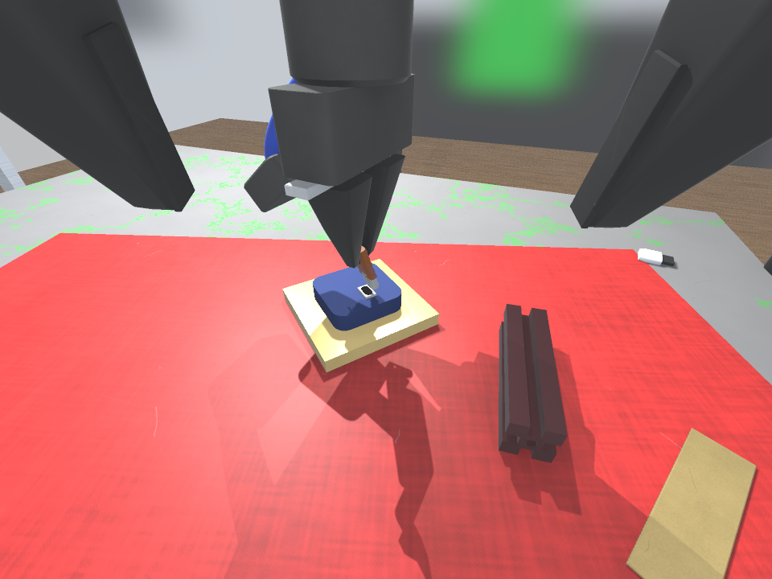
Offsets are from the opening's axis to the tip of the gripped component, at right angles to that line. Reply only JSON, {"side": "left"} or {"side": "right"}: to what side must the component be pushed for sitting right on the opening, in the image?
{"side": "left"}
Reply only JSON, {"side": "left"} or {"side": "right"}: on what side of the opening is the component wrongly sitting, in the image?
{"side": "right"}
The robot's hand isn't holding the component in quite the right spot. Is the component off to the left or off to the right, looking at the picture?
It's off to the right.
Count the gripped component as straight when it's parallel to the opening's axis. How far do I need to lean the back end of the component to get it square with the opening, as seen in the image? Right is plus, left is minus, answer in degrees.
17.2°
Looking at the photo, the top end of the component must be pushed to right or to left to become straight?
right
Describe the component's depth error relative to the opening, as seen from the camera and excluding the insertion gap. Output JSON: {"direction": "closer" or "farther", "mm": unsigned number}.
{"direction": "closer", "mm": 4}
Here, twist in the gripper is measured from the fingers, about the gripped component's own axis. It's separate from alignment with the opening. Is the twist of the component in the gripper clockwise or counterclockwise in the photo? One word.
clockwise
